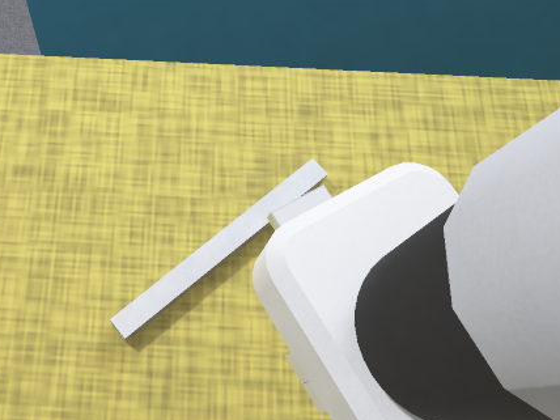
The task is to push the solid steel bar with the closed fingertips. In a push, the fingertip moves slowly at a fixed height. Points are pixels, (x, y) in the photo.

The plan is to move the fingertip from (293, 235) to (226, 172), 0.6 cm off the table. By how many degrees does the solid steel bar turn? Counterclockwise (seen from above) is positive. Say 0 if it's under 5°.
34
